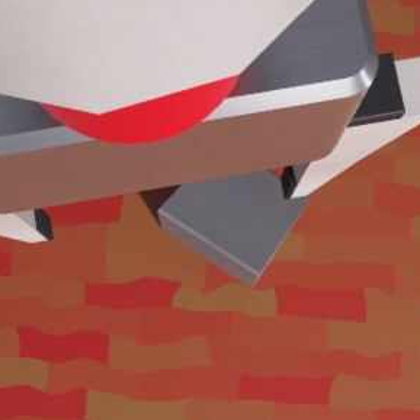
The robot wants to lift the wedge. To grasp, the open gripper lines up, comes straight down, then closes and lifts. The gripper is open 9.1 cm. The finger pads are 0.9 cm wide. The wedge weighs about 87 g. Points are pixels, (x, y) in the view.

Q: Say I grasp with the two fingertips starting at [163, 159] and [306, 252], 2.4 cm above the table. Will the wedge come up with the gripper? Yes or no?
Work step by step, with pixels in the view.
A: Way in: clear.
The fingers overlap it by 0.7 cm from their tips.
Width at the pads: 5.9 cm
Once gripped, the pads press on it head-on.
Weight: about 87 g
Center of mass: [229, 221], 0.7 cm horizontally from the middle of where it's gripped
The pads can hold that.
Answer: Yes
